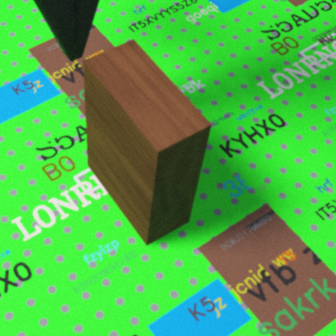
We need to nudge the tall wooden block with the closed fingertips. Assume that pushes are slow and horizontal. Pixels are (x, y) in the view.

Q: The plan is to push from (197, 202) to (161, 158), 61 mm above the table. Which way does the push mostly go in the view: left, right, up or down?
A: up

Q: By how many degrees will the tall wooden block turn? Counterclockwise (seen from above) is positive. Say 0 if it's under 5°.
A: 0
